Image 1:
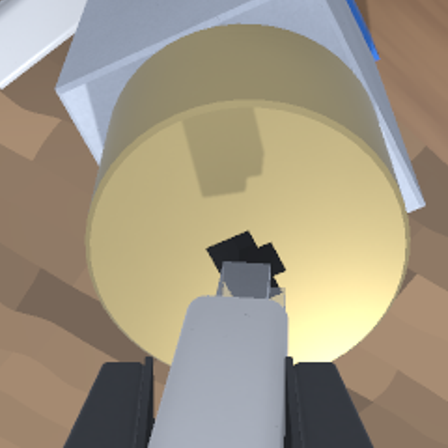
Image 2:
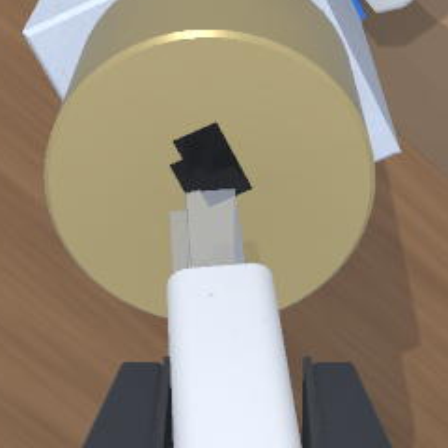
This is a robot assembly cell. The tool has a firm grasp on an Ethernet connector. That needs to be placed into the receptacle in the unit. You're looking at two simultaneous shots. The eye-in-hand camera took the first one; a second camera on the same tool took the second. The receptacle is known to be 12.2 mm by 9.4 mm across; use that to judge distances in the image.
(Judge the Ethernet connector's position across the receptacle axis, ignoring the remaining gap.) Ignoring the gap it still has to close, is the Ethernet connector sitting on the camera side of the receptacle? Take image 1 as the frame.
Yes
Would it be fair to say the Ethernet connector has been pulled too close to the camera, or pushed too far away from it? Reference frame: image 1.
pulled
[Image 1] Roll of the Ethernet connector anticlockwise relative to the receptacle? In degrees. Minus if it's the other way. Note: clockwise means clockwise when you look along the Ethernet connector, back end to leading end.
-26
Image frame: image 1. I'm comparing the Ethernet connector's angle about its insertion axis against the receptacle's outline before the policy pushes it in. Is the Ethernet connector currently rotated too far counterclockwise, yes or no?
No.
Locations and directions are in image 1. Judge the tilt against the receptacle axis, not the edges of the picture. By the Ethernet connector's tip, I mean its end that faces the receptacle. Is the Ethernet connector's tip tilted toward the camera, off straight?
No.
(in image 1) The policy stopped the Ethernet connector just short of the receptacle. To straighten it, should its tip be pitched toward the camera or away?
Its tip should be pitched toward the camera.
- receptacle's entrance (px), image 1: (244, 270)
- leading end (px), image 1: (246, 301)
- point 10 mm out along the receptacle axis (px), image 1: (245, 315)
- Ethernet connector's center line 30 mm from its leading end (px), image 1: (224, 434)
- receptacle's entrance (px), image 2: (212, 165)
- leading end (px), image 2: (210, 221)
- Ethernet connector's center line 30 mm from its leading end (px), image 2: (231, 424)
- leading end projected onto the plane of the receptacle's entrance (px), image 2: (212, 180)
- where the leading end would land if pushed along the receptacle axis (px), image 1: (244, 256)
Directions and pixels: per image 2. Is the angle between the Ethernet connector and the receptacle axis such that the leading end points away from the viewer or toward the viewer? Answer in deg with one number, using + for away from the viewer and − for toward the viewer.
-11
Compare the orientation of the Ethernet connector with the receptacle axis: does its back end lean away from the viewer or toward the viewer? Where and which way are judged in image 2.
away
